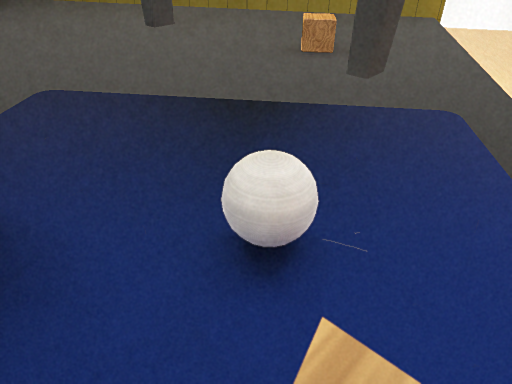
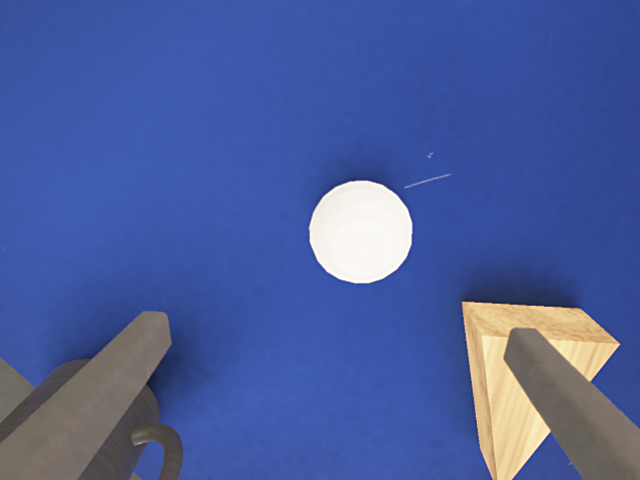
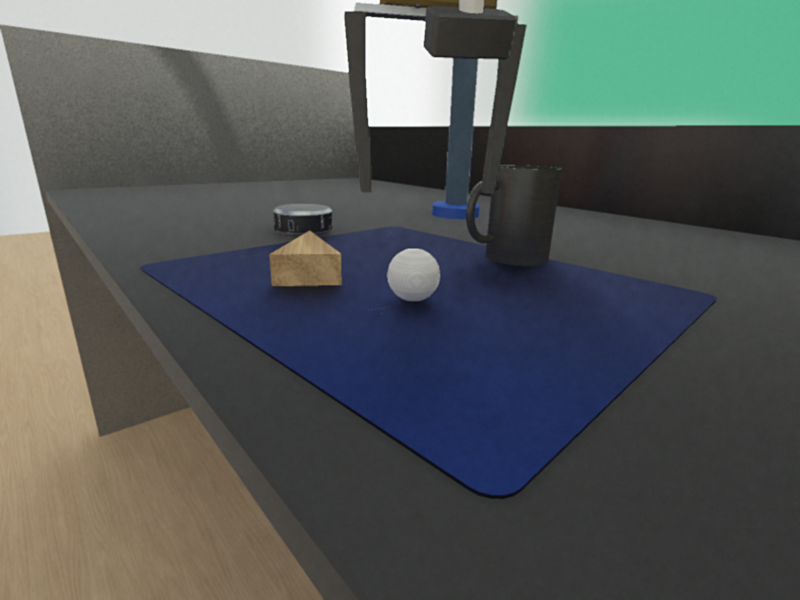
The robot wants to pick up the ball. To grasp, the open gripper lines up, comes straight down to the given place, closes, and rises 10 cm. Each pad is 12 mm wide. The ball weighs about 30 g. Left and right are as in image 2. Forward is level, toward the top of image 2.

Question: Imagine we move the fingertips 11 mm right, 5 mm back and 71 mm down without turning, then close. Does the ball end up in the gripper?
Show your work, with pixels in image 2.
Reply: Open fingertips: [255, 248] and [463, 256]
Their height above the table: 22 mm
Way in: clear.
The fingers overlap it by 23 mm from their tips.
Width at the pads: 43 mm
Once gripped, the pads press on it about 20° from head-on.
Weight: about 30 g
Center of mass: [360, 232], 11 mm horizontally from the middle of where it's gripped
The pads can hold that.
Answer: Yes

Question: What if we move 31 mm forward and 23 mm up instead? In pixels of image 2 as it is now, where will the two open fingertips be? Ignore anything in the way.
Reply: [99, 270] and [585, 290]
